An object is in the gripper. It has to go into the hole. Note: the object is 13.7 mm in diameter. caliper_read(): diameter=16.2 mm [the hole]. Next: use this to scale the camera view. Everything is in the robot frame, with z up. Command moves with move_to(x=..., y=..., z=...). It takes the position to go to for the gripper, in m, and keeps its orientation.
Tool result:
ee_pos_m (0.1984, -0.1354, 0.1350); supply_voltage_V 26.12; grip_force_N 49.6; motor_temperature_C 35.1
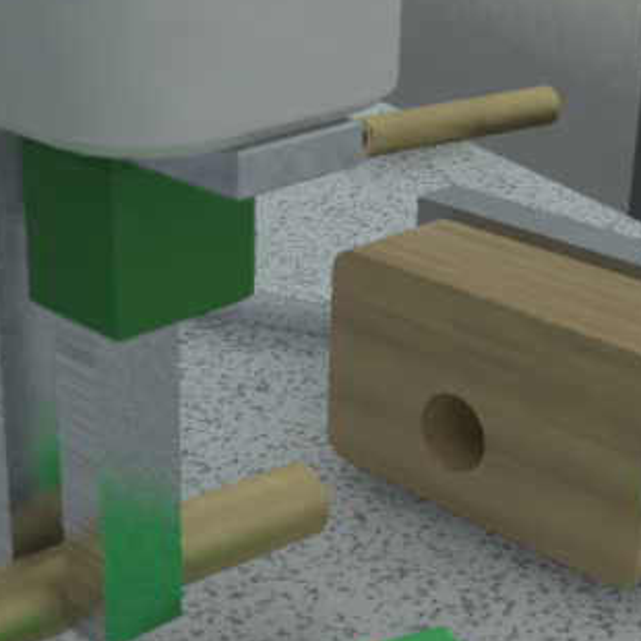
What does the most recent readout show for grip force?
49.6 N
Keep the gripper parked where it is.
move_to(x=0.1984, y=-0.1354, z=0.1350)
